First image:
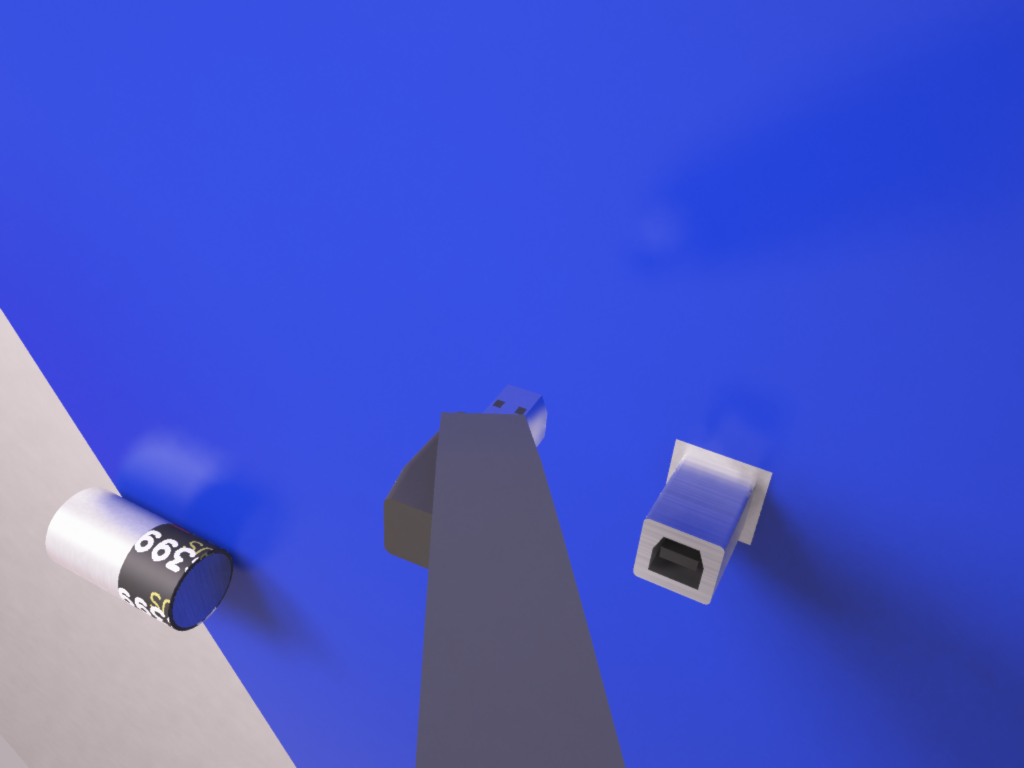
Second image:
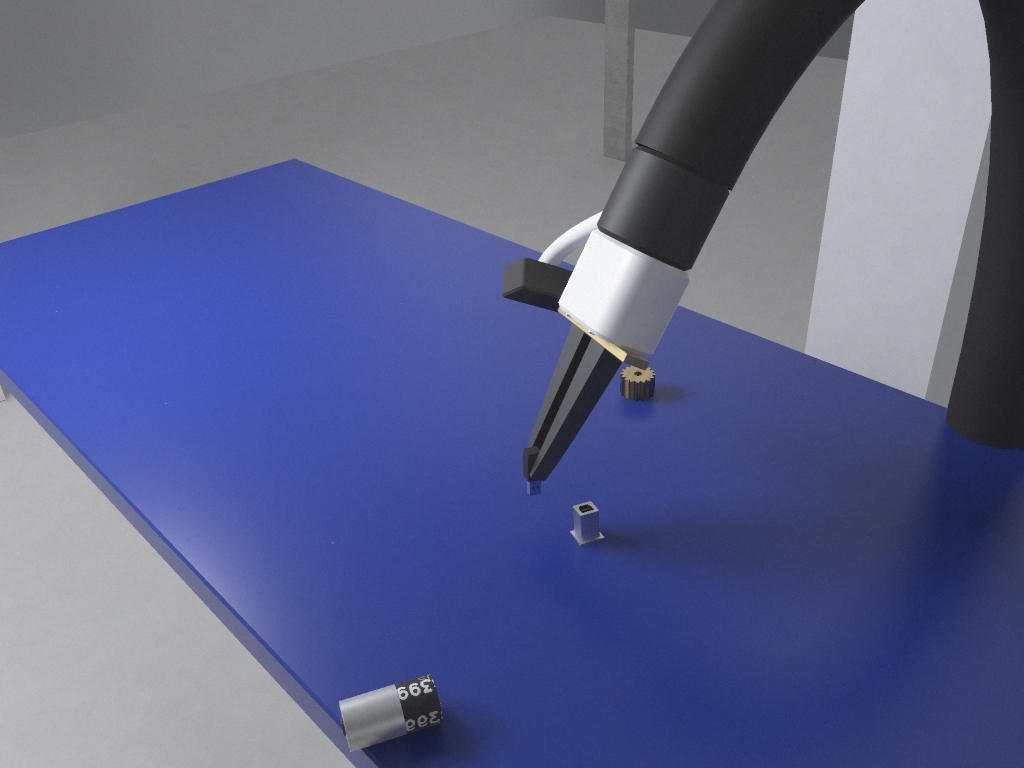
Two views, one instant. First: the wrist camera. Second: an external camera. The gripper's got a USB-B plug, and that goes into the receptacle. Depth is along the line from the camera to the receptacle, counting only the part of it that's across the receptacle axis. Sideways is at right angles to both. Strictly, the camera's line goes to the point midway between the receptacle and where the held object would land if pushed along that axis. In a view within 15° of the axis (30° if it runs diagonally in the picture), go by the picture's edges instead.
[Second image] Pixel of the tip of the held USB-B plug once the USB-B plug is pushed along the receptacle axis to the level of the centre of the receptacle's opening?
(534, 501)
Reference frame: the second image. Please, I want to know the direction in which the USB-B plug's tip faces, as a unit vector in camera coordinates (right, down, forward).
[0.03, 0.90, 0.43]
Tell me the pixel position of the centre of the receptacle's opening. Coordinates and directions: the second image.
(585, 508)
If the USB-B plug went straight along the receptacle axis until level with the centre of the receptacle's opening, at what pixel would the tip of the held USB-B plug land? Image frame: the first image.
(543, 387)
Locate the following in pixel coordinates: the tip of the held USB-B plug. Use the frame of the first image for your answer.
(523, 408)
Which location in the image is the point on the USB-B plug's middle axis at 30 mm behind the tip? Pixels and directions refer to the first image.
(426, 525)
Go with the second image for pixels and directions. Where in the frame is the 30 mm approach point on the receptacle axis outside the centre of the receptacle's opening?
(583, 469)
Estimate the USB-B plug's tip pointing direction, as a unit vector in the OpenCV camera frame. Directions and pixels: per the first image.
[0.41, -0.47, 0.78]
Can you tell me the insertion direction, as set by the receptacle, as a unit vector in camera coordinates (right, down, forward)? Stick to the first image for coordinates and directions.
[0.46, -0.45, 0.77]
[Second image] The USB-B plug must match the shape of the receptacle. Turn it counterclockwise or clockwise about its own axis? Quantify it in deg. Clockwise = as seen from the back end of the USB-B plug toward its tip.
0.0°
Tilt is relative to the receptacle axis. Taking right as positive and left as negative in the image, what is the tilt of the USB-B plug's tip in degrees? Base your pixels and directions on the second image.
-3.0°
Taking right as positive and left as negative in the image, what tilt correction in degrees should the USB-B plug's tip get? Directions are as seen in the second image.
3.0°
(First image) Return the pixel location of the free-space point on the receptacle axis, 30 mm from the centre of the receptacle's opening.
(607, 694)
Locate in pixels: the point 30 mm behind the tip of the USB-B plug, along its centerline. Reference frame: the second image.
(532, 453)
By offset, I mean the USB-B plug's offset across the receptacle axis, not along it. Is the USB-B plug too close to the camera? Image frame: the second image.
No.
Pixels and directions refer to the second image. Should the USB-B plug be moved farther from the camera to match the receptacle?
No
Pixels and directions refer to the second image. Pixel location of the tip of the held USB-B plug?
(533, 492)
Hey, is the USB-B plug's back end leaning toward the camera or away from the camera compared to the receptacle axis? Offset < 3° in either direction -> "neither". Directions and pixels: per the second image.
neither
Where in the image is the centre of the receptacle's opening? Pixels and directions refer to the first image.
(677, 561)
